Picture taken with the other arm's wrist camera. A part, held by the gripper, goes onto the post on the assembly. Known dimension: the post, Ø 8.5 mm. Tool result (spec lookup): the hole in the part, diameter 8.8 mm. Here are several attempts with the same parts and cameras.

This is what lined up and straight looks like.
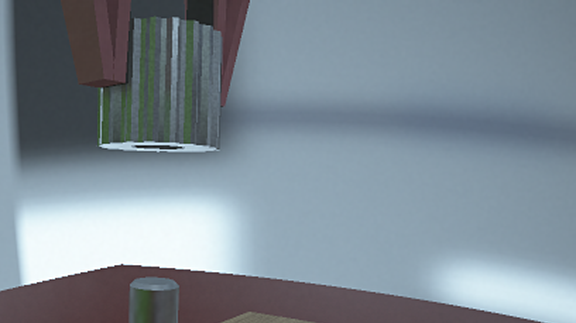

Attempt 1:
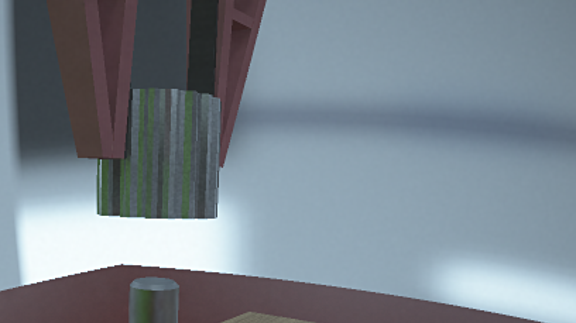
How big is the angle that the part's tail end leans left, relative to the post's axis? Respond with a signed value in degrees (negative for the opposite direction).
0
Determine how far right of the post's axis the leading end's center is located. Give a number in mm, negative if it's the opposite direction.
0.1
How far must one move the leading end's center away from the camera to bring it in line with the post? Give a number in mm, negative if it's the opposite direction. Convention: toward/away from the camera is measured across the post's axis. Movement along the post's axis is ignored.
0.1
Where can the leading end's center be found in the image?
(156, 215)
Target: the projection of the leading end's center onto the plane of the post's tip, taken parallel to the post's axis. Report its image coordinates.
(154, 281)
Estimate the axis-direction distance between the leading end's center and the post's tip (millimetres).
11.3

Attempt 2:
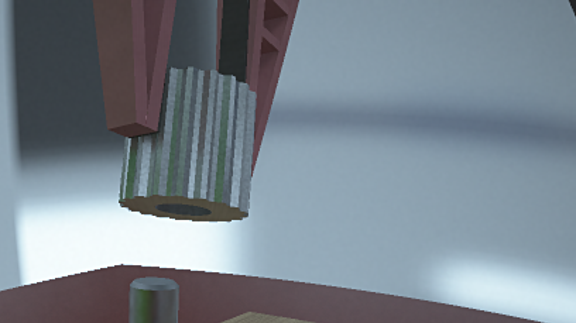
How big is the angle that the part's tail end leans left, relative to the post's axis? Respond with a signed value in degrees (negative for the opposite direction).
-3
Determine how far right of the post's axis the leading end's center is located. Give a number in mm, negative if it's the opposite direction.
4.3
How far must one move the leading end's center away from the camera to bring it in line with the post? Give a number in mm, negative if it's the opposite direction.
6.4
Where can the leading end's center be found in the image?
(183, 209)
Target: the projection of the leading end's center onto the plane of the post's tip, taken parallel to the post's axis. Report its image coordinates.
(180, 289)
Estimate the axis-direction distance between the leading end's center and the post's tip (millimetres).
12.6

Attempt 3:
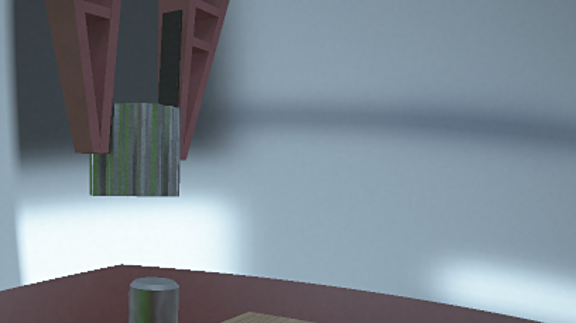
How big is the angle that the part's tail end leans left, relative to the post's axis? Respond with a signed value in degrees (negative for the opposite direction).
0
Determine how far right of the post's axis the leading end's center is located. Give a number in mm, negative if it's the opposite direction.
-4.2
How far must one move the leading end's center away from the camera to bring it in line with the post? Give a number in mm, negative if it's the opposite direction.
-29.9
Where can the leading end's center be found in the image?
(134, 195)
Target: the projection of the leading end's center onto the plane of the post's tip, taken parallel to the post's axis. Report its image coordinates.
(133, 256)
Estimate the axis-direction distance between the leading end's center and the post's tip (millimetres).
14.0

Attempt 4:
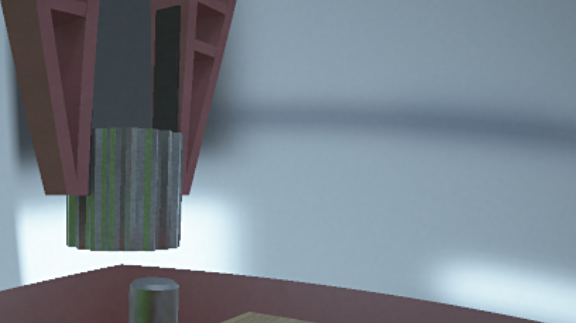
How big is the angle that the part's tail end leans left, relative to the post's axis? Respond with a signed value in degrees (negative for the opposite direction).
0
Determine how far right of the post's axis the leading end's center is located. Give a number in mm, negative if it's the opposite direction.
-5.5
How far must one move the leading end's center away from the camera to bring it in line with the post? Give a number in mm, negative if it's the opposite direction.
-4.1
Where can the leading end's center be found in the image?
(123, 244)
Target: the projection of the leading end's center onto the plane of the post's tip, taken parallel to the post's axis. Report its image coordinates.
(122, 276)
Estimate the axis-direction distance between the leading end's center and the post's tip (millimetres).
5.7
